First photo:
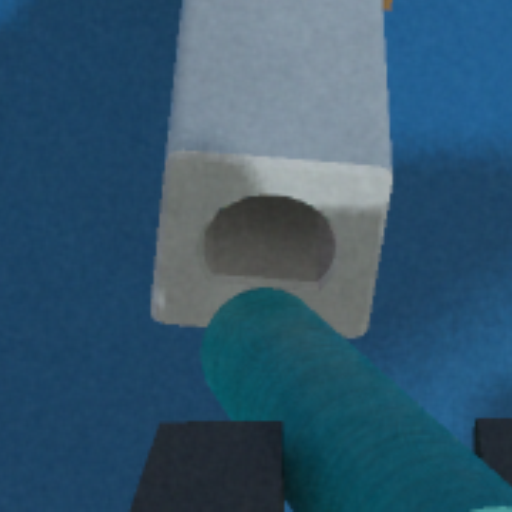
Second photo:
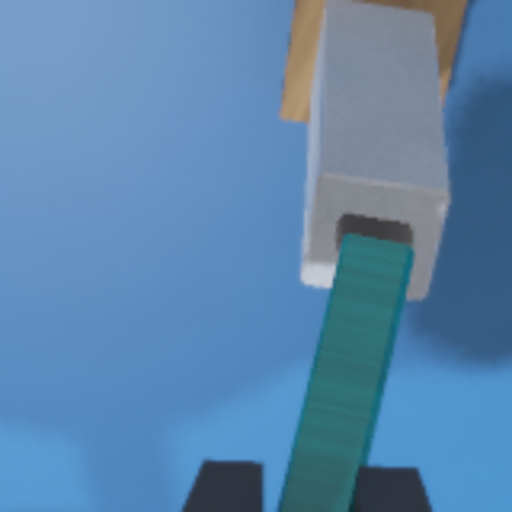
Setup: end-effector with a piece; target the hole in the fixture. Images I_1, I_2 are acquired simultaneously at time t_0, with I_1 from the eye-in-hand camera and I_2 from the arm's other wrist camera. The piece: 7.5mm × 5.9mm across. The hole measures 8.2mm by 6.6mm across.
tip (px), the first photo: (263, 351)
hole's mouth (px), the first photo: (269, 251)
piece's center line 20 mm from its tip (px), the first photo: (329, 427)
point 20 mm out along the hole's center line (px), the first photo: (261, 508)
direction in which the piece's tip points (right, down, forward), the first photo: [-0.22, 0.10, 0.97]
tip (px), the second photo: (378, 248)
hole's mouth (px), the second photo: (373, 240)
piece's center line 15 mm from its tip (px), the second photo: (346, 387)
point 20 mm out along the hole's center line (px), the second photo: (375, 357)
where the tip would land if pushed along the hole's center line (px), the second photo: (378, 218)
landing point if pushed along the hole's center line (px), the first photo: (265, 285)
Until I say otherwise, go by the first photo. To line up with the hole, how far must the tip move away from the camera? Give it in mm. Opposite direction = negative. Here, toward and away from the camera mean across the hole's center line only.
-3
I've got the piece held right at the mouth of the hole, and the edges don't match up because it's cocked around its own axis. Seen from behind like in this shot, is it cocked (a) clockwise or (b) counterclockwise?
b
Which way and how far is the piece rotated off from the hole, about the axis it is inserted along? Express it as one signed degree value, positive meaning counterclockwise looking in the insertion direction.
+7°
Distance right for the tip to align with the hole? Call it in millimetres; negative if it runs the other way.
0
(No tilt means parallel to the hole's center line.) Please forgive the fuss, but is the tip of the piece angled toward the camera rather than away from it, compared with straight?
No
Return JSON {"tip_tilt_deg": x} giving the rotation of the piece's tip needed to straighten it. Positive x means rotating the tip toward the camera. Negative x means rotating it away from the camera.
{"tip_tilt_deg": 33}
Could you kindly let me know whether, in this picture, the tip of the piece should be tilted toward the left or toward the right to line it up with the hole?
The tip should be tilted toward the right.
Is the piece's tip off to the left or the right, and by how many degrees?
The left, 10°
